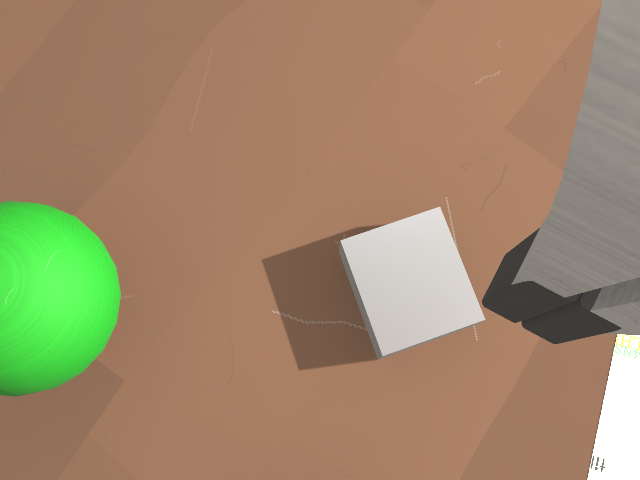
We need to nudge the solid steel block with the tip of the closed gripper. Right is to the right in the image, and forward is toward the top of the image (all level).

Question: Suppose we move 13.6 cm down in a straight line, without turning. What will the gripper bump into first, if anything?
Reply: Nothing
